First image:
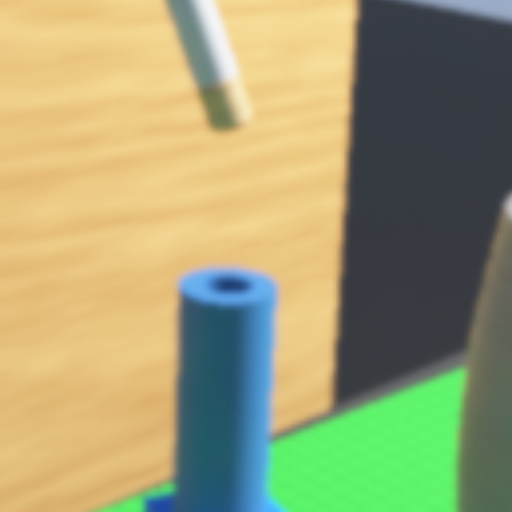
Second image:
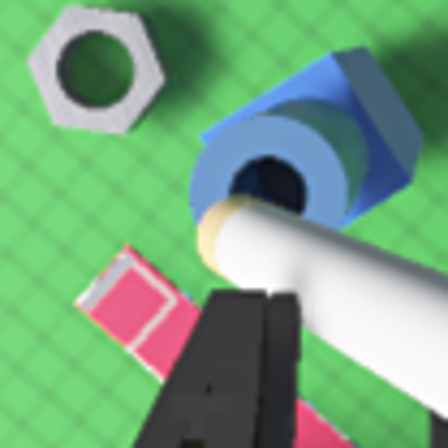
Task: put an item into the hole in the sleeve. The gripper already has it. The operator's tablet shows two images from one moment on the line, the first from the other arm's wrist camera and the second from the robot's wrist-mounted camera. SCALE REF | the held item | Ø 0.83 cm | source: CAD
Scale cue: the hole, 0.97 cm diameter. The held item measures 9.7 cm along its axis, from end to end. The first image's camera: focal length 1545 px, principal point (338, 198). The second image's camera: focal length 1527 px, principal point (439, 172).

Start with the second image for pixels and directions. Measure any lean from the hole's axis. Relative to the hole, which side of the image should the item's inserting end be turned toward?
Right
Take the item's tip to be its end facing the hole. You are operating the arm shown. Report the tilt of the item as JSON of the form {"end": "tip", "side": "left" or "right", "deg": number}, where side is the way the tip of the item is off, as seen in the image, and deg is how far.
{"end": "tip", "side": "left", "deg": 21}
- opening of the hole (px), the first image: (228, 285)
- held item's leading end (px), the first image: (232, 127)
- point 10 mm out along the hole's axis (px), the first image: (230, 236)
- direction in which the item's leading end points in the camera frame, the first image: [0.31, 0.91, 0.28]
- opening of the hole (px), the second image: (268, 194)
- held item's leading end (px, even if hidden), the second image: (236, 235)
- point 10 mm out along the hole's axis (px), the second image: (258, 204)
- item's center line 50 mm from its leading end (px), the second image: (398, 317)
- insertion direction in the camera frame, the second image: [0.01, -0.10, 1.00]
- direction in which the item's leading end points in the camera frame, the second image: [-0.35, -0.08, 0.93]
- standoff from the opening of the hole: 31.4 mm
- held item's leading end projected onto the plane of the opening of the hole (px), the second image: (271, 200)
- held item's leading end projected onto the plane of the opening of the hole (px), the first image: (226, 283)
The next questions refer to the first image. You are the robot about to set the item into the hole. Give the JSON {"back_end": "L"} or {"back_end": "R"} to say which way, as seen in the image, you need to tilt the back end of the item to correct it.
{"back_end": "R"}
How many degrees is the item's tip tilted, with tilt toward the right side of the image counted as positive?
21°
